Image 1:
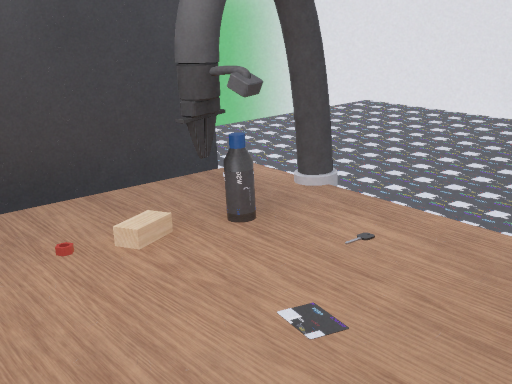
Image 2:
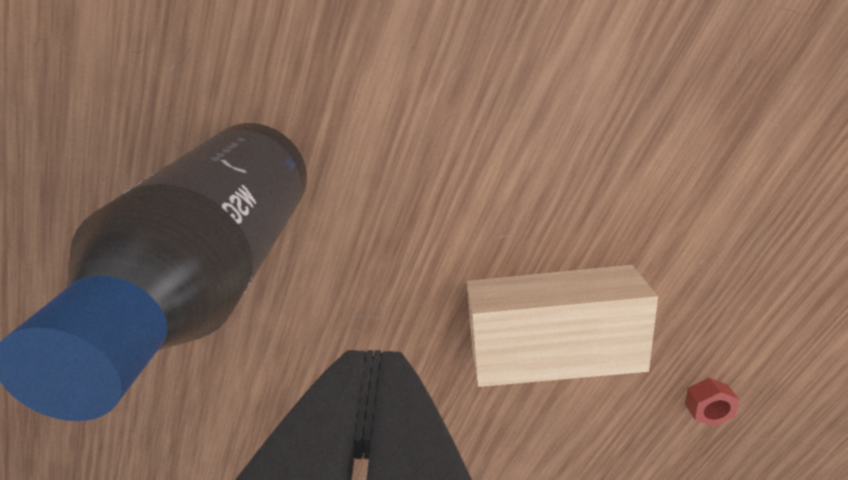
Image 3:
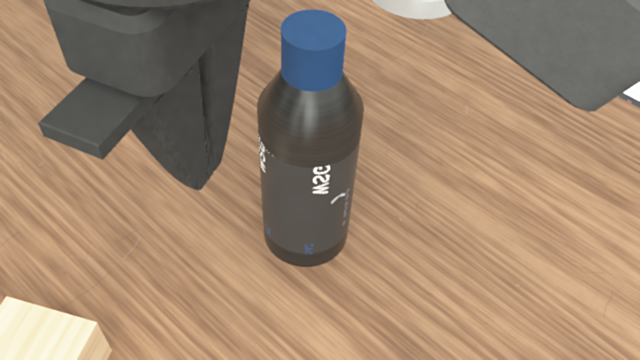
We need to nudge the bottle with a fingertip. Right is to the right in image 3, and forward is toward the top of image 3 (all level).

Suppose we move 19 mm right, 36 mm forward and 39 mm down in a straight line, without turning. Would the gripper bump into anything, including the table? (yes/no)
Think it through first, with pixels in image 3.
Path of the gripper's tip: (203, 174) to (260, 169)
Height above the table: 124 mm to 84 mm
After 43 mm, a finger hits the bottle at (287, 41).
Answer: yes
